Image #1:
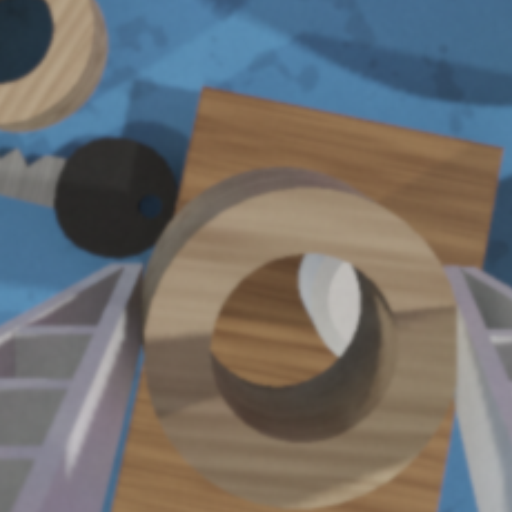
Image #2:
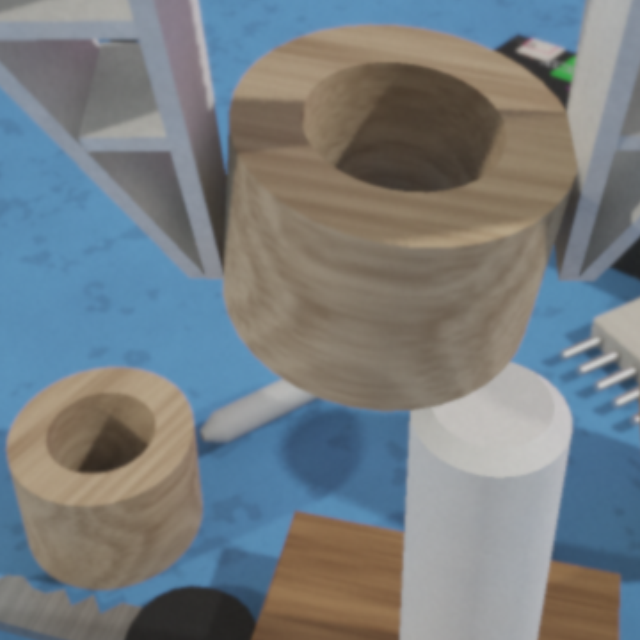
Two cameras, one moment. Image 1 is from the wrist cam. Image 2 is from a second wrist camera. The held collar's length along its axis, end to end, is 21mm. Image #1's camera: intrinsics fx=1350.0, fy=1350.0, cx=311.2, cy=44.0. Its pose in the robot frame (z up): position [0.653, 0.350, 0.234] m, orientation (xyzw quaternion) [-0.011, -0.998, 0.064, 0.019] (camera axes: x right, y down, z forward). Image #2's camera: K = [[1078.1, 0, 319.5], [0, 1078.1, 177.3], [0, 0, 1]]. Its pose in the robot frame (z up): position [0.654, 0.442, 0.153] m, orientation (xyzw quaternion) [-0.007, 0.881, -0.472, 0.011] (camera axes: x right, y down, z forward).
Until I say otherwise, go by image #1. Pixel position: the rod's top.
[382, 300]
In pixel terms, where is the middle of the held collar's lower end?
[279, 304]
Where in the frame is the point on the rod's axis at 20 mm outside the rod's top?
[398, 312]
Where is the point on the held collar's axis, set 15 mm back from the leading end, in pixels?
[297, 334]
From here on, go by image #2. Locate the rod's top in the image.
[492, 401]
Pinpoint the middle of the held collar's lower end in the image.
[375, 287]
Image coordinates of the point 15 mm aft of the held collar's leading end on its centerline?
[395, 173]
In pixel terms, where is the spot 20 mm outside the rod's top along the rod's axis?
[508, 250]
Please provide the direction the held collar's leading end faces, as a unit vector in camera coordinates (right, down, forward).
[-0.08, 0.75, 0.66]
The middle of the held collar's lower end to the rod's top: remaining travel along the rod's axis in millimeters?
15 mm
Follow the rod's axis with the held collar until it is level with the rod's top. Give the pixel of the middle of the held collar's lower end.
[373, 394]
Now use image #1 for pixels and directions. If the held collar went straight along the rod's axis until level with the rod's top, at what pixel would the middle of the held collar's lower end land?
[278, 296]
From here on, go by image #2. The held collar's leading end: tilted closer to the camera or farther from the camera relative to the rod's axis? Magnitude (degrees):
7° farther
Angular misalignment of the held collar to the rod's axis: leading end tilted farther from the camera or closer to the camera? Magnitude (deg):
7° farther
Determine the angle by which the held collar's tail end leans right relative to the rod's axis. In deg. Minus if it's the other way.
7
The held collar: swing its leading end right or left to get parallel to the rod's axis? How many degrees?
7° right
